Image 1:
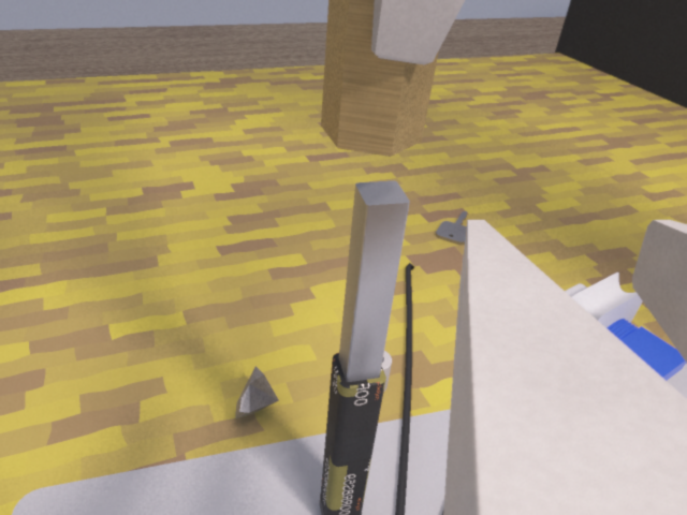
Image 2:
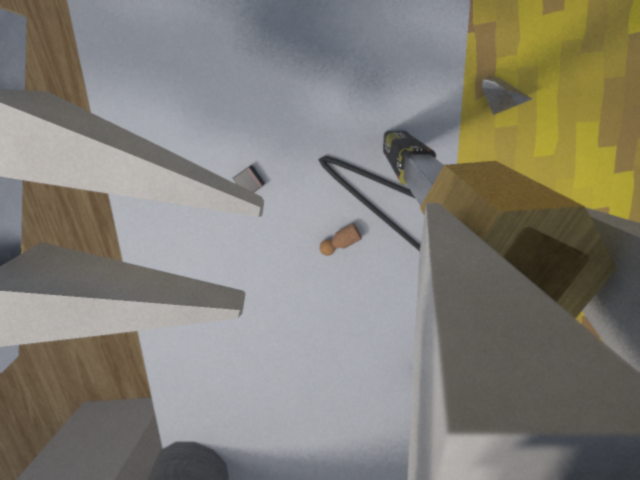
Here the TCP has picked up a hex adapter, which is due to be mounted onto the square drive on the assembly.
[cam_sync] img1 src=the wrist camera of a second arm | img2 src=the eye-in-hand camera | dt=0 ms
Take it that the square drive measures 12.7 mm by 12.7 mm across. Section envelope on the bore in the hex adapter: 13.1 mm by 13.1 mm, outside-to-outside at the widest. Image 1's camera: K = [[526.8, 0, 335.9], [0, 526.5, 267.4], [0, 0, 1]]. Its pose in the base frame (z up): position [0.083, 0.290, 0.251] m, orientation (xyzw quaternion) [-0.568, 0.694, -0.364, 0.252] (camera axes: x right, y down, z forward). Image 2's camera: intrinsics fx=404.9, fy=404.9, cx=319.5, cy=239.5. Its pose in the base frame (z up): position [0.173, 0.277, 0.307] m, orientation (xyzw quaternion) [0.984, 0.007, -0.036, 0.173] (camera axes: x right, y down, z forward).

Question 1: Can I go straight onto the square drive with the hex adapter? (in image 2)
No. Turn the hex adapter 24° counterclockwise, as seen from its back end. Shift the hex adapter 5 mm down in the image. Then push it straight on.
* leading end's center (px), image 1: [370, 134]
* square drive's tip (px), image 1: [382, 192]
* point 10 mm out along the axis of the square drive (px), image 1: [386, 160]
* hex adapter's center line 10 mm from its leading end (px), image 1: [375, 96]
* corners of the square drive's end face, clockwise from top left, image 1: [354, 182], [396, 180], [410, 202], [366, 205]
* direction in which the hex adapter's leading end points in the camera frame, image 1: [-0.08, 0.79, 0.61]
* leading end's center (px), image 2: [468, 203]
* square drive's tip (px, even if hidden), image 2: [451, 206]
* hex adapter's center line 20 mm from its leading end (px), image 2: [491, 227]
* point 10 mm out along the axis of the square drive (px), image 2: [459, 214]
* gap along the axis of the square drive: 18 mm
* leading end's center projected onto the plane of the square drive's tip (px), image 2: [453, 189]
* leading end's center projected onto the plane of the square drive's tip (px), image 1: [364, 193]
